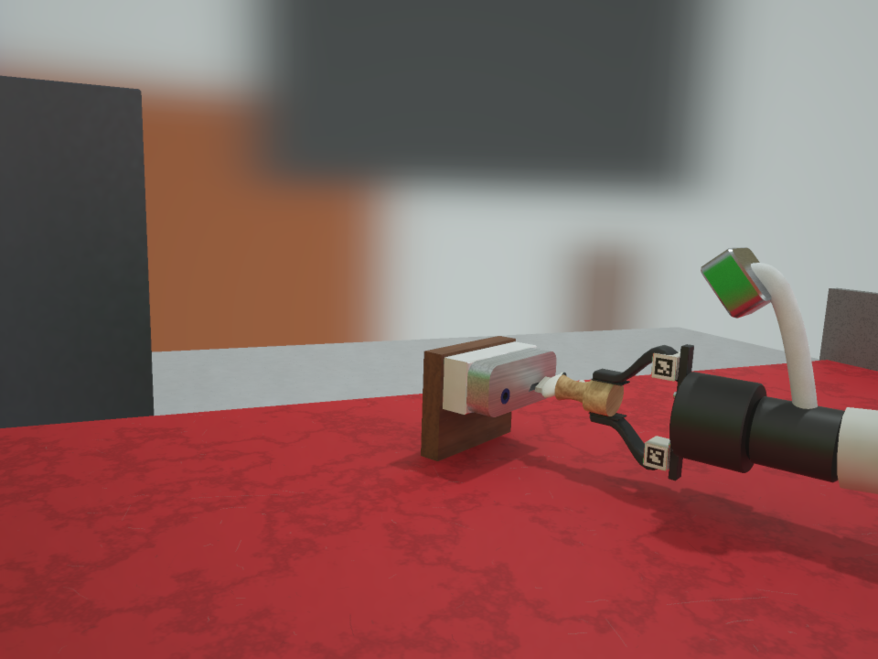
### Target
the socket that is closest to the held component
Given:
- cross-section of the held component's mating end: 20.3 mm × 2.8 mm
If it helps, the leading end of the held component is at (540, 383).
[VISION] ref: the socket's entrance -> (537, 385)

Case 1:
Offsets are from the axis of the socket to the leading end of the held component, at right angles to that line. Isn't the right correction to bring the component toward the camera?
Yes
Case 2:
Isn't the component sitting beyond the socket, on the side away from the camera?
Yes
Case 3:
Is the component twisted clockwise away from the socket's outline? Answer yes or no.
No
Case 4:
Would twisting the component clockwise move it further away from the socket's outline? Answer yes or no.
No
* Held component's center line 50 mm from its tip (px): (597, 395)
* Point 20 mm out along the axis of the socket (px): (559, 390)
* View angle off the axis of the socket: 60.4°
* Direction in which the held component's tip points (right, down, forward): [-0.77, -0.13, 0.62]
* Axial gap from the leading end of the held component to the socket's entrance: 1.1 mm
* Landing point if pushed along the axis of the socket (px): (539, 382)
